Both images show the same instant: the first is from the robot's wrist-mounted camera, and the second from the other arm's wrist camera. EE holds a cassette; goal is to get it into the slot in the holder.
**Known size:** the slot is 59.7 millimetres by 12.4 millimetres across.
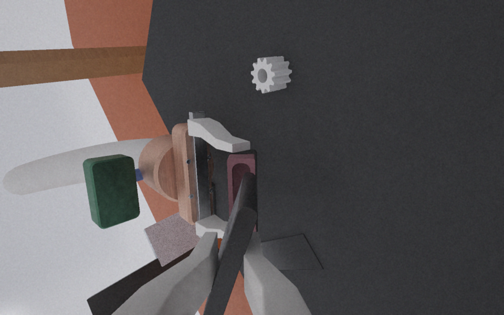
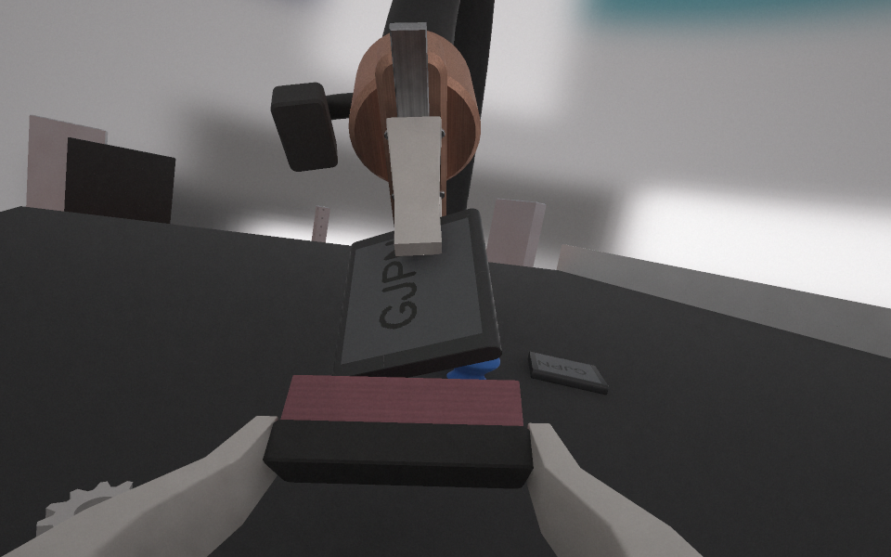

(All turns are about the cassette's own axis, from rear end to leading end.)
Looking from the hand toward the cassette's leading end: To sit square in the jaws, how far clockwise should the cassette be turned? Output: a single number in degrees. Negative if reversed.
-19
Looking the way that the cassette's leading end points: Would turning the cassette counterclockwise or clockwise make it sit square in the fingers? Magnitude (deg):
Counterclockwise, 19°
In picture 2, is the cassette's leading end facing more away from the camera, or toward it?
Toward
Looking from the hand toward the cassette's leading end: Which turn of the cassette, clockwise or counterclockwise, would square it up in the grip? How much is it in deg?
Counterclockwise, 19°
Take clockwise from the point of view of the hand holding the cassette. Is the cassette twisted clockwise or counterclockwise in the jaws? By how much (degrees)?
Clockwise, 19°
